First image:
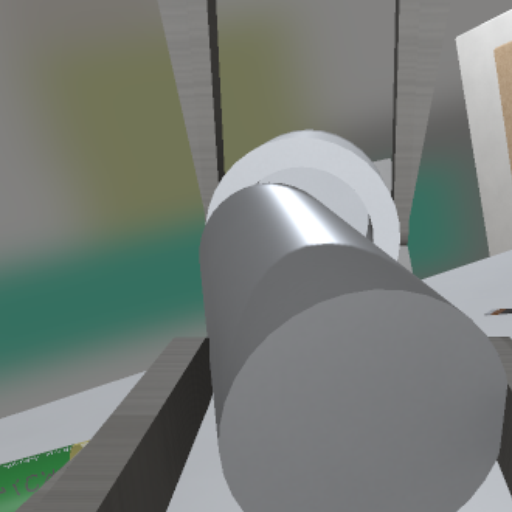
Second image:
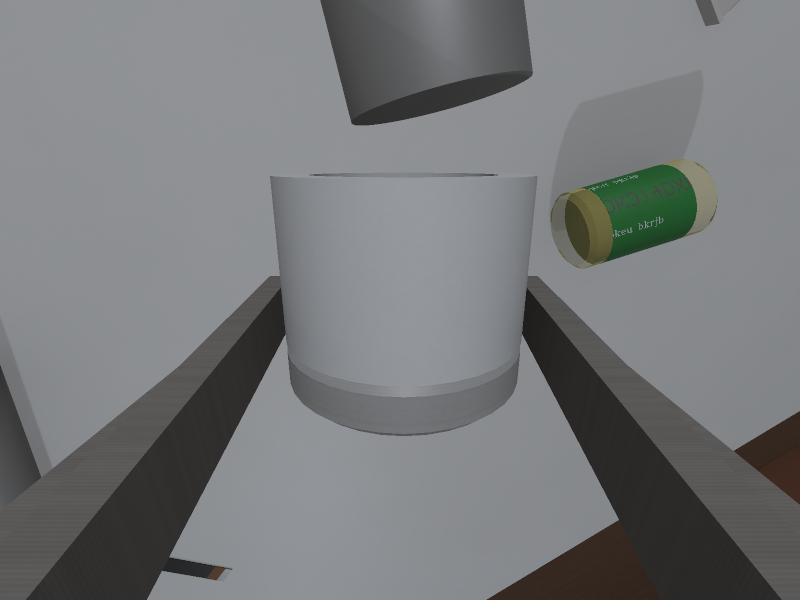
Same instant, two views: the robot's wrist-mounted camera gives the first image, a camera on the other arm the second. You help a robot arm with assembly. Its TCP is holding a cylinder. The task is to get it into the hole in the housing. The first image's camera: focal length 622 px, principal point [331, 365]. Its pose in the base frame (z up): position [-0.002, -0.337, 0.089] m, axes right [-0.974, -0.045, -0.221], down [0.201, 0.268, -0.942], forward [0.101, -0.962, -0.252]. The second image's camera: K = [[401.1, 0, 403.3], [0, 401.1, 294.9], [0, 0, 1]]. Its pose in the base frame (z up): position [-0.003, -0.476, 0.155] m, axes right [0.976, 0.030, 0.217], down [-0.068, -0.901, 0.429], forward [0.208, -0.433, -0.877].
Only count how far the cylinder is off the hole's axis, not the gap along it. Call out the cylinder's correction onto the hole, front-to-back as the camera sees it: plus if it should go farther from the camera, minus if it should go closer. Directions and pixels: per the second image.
-1 mm

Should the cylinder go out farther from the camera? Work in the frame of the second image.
No

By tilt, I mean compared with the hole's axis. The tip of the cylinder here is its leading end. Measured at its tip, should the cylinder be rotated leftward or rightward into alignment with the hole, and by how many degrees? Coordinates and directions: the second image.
Leftward, 13.2°

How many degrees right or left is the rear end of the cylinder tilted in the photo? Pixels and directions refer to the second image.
13.2° left.

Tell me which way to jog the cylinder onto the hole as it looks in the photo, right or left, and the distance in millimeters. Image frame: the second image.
Left, 6 millimeters

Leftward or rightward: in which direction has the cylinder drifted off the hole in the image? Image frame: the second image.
Rightward
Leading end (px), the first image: [272, 256]
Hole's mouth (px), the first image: [302, 240]
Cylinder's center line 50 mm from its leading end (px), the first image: [314, 333]
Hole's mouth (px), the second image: [403, 174]
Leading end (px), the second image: [438, 101]
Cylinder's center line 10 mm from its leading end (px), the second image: [426, 38]
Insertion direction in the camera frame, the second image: [0.00, 0.95, 0.31]
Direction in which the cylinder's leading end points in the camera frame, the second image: [0.23, 0.93, 0.30]
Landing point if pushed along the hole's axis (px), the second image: [437, 174]
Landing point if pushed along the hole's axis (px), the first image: [277, 244]
